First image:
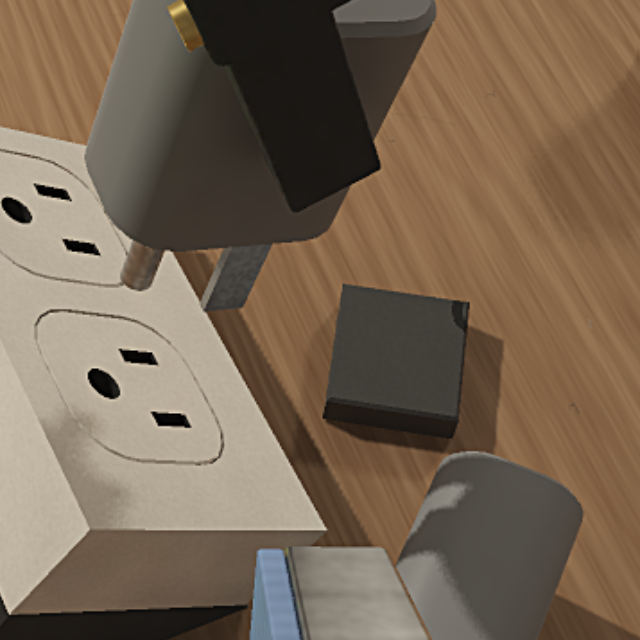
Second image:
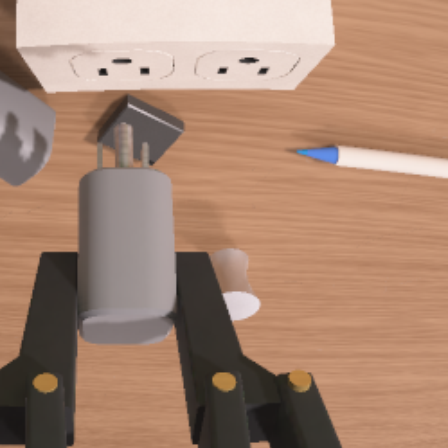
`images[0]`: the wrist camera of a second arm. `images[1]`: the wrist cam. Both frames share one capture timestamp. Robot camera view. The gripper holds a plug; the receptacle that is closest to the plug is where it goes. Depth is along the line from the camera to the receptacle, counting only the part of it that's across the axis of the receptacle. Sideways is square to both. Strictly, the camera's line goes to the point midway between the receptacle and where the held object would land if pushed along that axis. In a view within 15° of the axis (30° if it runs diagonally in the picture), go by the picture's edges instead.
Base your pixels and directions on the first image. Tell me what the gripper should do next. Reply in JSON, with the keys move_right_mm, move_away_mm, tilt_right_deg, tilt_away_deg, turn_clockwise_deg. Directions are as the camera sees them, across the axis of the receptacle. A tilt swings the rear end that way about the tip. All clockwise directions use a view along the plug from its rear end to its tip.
{"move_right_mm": 6.1, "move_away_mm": 8.5, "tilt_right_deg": 13, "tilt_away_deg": 17, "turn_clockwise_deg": -5}
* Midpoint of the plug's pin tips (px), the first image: (172, 277)
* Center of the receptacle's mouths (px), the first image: (131, 386)
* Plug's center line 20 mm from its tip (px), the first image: (214, 175)
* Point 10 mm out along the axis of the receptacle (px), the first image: (168, 344)
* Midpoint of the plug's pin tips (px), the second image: (122, 138)
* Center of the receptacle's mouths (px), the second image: (122, 66)
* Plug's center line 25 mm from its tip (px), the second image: (124, 221)
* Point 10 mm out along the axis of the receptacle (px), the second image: (123, 99)
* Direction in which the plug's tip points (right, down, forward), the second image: [0.00, -0.94, 0.34]
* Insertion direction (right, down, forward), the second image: [-0.01, -1.00, -0.03]
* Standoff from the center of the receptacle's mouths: 24 mm
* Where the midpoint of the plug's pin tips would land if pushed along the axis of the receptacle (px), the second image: (121, 56)
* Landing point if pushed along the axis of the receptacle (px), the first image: (81, 382)
